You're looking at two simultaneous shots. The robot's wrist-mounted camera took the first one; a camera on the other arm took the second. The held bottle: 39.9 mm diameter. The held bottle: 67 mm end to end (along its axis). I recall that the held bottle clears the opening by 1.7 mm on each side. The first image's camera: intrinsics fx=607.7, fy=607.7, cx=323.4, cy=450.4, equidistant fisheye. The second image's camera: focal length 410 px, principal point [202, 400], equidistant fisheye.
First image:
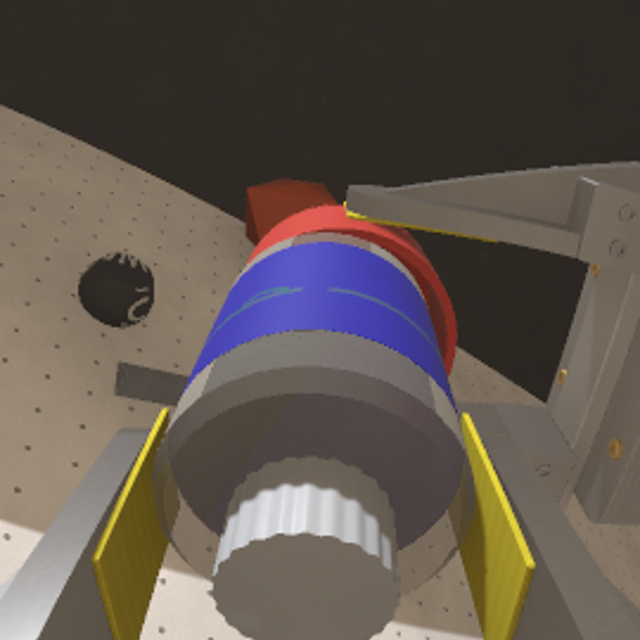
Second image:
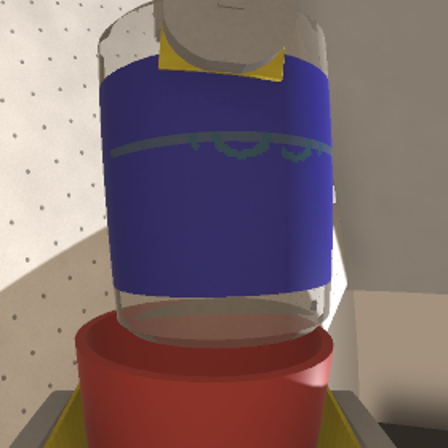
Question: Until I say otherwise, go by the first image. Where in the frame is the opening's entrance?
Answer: [339, 344]
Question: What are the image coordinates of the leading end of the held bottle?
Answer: [326, 328]
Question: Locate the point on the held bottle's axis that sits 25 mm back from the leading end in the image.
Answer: [320, 393]
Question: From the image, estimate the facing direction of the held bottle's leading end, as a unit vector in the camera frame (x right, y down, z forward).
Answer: [0.04, -0.59, 0.81]
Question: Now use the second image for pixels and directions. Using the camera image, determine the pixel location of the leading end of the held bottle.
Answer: [223, 317]
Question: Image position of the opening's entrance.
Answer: [204, 328]
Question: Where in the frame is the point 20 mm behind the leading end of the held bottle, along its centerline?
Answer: [219, 212]
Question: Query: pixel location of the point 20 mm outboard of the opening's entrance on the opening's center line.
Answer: [206, 219]
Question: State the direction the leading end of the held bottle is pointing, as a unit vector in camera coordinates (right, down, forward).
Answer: [0.05, 0.89, 0.44]
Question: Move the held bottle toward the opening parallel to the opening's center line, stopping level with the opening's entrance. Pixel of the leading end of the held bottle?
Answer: [223, 324]
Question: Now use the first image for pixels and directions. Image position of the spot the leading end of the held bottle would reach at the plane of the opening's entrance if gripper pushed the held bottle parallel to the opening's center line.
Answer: [326, 325]
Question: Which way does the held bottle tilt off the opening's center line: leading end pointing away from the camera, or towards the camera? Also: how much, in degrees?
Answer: 4° towards
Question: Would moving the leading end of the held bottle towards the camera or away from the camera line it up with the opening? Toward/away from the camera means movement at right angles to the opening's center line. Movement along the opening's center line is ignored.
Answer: away
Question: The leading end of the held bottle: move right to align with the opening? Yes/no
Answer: yes
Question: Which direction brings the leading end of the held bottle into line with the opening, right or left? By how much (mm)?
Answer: 2.6 mm right
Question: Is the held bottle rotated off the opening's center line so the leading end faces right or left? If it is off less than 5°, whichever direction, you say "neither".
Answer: neither
